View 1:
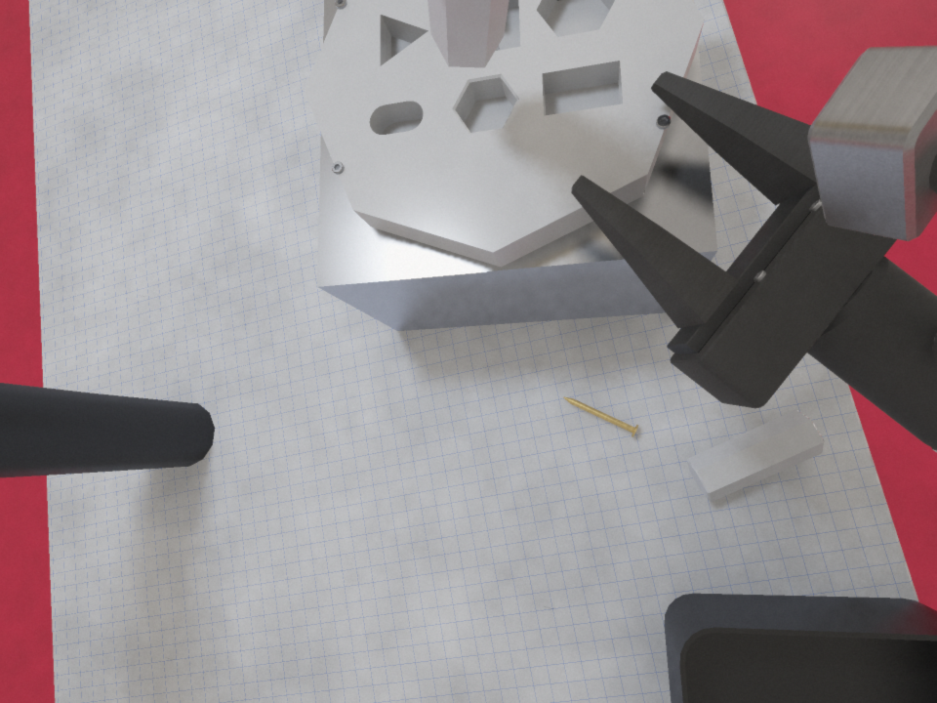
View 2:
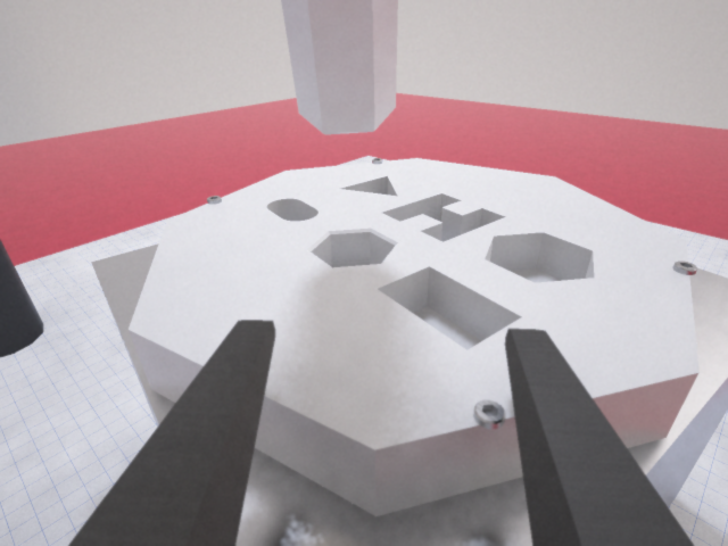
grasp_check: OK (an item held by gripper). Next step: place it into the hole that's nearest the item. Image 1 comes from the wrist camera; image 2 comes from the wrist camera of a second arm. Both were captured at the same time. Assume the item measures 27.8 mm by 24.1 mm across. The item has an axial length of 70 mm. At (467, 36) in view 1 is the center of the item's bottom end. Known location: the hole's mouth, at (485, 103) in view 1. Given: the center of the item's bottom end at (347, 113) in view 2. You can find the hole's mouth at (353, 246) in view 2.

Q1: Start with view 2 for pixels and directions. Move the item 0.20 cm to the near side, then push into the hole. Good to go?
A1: Not yet. That move goes the wrong way. Tilt the item's rear end 17° to the far side, pivoting on its tip. Roll it 4° counterclockwise, as seen from its rear end. Shift the item 0.20 cm to the far side. Then slide it straight in.
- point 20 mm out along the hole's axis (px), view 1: (476, 75)
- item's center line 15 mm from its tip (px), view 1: (467, 12)
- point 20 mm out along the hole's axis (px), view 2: (350, 190)
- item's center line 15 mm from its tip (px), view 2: (343, 58)
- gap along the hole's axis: 4.39 cm
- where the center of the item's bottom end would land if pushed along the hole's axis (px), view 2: (353, 248)
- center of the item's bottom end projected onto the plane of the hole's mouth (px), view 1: (488, 105)

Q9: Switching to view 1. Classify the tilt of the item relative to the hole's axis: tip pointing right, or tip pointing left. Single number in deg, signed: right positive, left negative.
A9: -10

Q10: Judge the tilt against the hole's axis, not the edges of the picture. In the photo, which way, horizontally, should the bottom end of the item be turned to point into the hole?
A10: Right
